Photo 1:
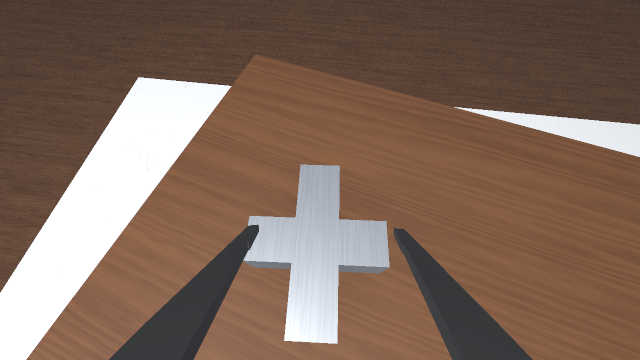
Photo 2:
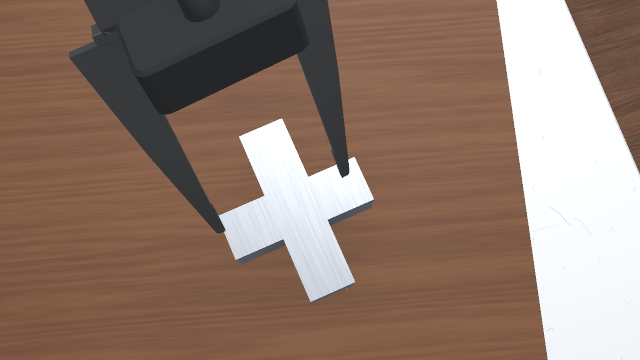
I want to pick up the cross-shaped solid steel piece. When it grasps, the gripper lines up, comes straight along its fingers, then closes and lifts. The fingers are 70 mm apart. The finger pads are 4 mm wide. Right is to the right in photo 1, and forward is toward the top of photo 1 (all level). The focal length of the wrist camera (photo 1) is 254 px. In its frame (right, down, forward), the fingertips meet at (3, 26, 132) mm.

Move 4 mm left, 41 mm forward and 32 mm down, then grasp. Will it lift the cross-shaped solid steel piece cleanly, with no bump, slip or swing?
No

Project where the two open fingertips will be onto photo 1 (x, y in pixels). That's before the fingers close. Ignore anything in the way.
(269, 183) and (368, 185)

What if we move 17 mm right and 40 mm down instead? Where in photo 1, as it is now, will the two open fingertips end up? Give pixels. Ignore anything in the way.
(297, 244) and (404, 246)

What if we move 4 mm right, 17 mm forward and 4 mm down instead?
(270, 200) and (395, 203)

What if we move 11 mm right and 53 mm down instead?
(291, 248) and (390, 251)

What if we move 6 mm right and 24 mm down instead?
(278, 239) and (394, 242)

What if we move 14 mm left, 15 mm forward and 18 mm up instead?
(225, 187) and (369, 190)

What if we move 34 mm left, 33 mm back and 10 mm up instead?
(167, 296) and (329, 300)

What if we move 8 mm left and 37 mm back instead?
(233, 305) and (386, 310)

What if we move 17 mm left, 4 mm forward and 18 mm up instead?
(216, 209) and (365, 212)
